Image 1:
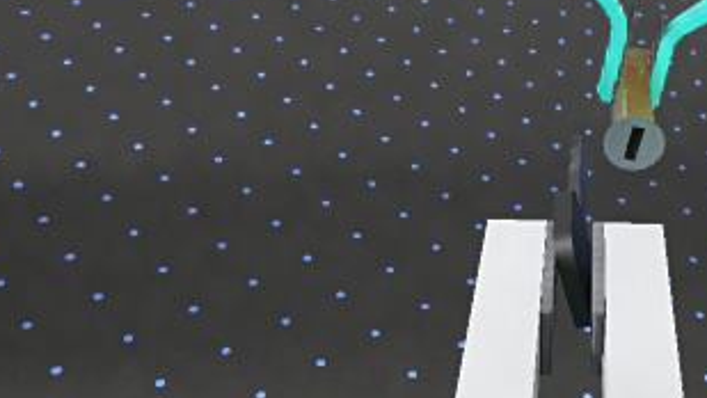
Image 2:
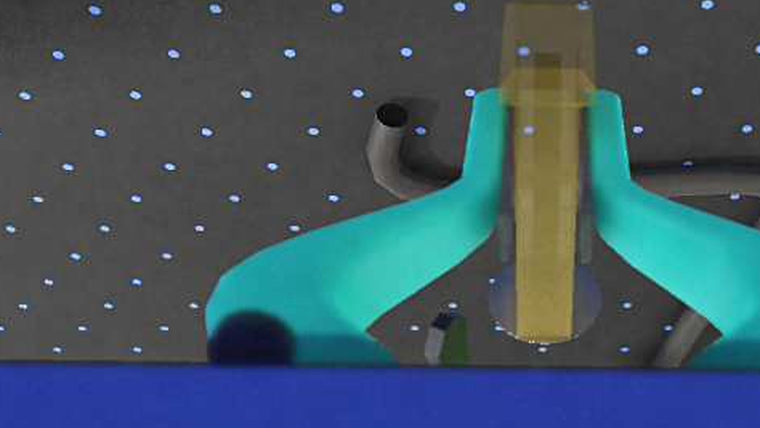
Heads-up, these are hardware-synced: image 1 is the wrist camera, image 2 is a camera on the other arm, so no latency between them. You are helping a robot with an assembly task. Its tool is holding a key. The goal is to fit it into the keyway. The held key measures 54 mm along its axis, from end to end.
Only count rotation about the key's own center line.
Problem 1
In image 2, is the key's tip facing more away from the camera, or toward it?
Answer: Toward
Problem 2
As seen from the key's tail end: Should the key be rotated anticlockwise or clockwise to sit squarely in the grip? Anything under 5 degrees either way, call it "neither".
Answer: Clockwise
